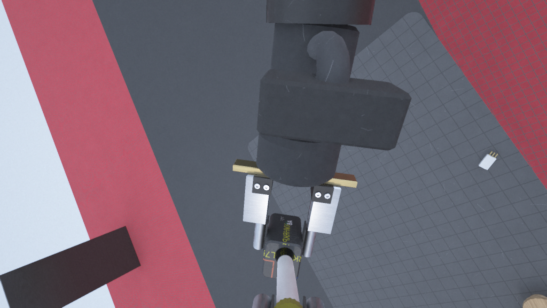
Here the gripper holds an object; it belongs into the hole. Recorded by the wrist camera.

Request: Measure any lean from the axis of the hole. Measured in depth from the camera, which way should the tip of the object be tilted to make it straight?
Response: Toward the camera
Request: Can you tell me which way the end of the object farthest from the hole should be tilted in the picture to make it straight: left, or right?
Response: Left
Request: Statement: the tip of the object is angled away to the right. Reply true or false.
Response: false
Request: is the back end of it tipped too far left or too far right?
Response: right
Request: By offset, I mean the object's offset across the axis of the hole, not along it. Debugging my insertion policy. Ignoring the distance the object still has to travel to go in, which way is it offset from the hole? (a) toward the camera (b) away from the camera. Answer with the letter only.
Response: b
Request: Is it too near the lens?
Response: No
